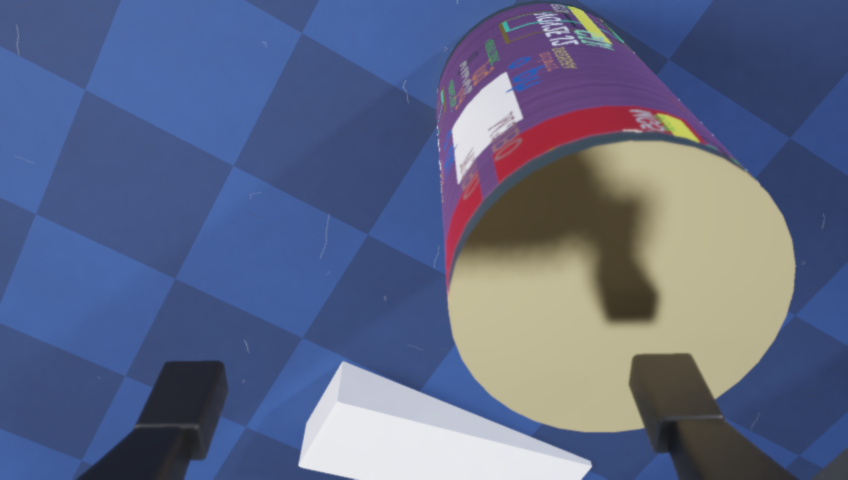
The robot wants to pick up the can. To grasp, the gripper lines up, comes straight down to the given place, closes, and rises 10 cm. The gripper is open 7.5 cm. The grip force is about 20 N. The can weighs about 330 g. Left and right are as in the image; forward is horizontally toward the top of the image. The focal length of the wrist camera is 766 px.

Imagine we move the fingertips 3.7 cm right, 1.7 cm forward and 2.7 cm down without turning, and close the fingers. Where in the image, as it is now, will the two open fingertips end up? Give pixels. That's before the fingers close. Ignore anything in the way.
[426, 231] and [788, 225]

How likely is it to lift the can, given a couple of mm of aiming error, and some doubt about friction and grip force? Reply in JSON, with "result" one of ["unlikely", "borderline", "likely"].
{"result": "likely"}
